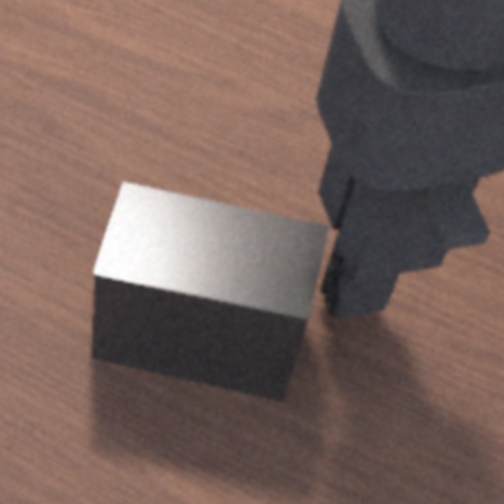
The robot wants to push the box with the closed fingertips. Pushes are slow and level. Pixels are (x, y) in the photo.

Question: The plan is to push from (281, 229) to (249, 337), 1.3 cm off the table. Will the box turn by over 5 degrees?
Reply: Yes.
